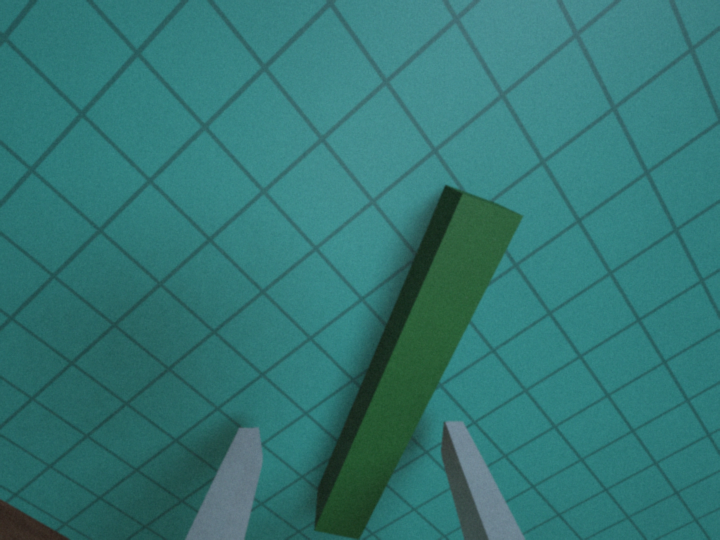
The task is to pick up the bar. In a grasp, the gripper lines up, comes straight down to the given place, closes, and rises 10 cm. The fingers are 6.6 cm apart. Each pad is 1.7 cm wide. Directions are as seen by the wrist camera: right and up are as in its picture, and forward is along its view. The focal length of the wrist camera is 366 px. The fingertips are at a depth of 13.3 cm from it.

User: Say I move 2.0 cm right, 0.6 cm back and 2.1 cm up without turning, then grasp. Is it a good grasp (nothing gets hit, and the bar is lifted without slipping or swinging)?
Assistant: Yes

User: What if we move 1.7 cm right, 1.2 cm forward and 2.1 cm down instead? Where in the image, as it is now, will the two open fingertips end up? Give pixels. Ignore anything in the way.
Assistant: (313, 480) and (478, 474)
